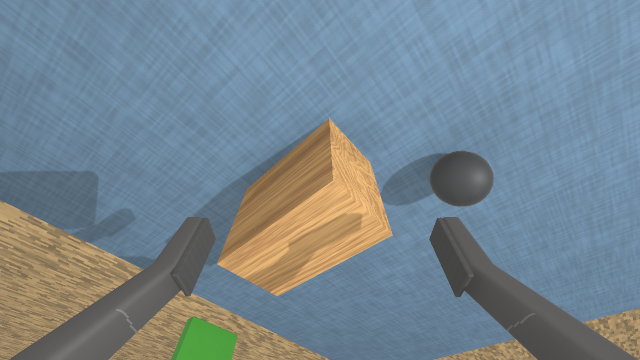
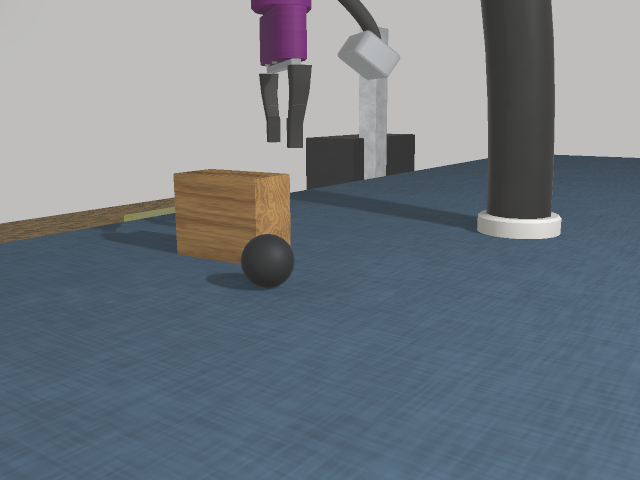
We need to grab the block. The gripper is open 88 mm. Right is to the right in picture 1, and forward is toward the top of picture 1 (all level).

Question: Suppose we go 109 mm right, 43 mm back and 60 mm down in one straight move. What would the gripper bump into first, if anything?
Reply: The block
